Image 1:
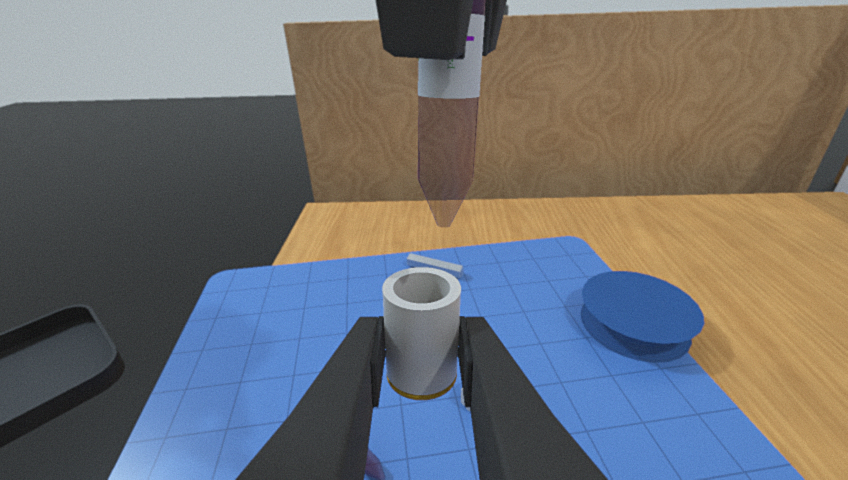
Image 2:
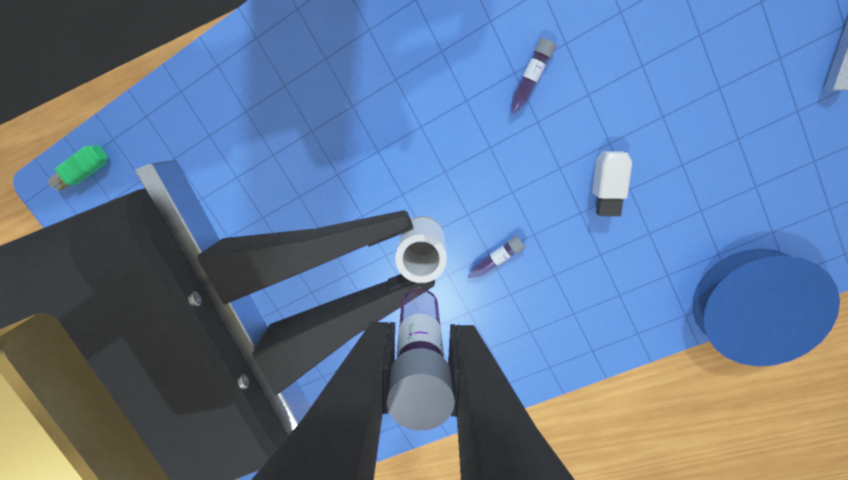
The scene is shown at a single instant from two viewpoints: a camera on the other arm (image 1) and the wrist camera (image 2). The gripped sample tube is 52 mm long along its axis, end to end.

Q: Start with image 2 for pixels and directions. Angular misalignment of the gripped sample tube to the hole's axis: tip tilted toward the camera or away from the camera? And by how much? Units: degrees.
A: 0 degrees
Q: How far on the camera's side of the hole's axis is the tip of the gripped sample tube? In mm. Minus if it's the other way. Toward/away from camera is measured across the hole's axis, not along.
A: -5
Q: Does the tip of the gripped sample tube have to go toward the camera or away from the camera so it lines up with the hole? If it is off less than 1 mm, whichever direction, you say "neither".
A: toward
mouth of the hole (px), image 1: [421, 286]
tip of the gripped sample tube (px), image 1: [443, 224]
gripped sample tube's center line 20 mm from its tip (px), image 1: [447, 125]
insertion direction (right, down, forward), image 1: [0.00, 0.90, 0.43]
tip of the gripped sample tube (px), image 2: [419, 291]
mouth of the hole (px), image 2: [421, 259]
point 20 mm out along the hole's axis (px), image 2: [419, 281]
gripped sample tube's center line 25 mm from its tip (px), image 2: [419, 332]
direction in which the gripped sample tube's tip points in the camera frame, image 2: [-0.01, -0.29, 0.96]
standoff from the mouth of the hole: 16 mm
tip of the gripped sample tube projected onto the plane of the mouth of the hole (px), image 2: [420, 272]
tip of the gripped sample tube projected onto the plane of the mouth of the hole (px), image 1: [442, 291]
